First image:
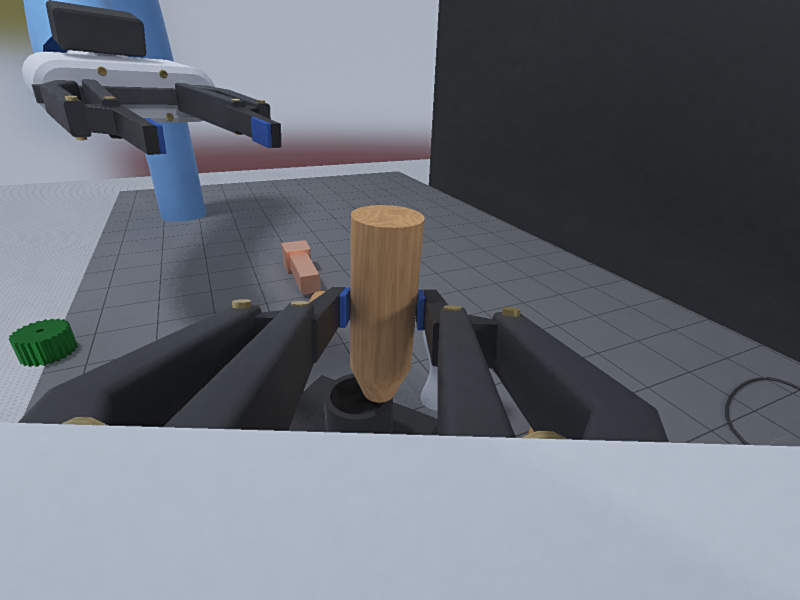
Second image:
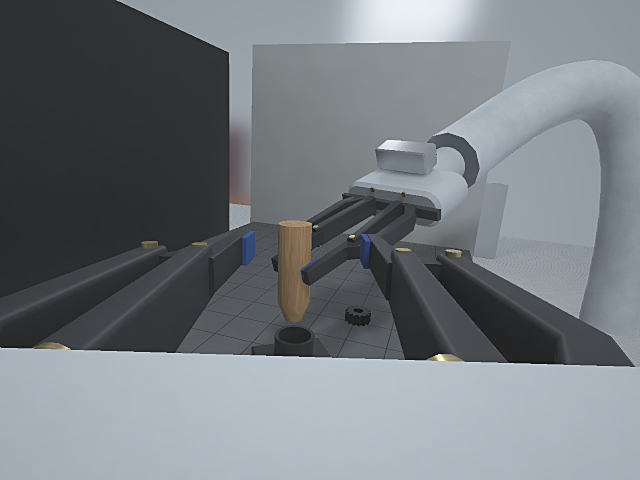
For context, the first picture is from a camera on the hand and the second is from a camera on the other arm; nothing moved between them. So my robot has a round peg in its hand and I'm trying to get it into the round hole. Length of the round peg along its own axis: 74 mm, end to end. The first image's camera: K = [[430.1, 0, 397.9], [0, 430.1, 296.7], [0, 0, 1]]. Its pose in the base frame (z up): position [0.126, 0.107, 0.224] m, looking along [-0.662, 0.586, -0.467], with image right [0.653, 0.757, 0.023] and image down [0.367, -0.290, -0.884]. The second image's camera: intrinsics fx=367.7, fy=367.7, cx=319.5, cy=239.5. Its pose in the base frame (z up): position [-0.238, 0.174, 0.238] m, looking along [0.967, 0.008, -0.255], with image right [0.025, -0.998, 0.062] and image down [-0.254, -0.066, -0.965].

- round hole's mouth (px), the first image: [358, 394]
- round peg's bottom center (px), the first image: [379, 391]
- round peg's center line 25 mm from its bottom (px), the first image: [381, 340]
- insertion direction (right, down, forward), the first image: [-0.02, 0.88, 0.47]
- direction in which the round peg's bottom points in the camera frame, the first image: [-0.06, 0.88, 0.47]
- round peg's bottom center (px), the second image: [293, 318]
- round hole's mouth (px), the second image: [294, 334]
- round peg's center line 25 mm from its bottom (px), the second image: [293, 287]
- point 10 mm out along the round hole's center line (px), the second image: [295, 322]
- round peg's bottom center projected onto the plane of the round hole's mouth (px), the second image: [292, 327]
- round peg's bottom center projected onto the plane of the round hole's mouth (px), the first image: [379, 405]
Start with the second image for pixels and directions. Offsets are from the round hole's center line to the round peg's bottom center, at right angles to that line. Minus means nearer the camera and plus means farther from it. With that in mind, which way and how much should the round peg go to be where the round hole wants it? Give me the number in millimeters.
-11 mm
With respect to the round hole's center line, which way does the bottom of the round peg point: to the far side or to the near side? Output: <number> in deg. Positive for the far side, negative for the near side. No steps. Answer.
-1
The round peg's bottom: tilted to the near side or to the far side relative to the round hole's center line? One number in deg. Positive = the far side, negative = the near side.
-1
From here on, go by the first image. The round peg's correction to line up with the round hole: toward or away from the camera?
Away
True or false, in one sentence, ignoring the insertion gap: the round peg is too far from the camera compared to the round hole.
False, it is not too far from the camera.
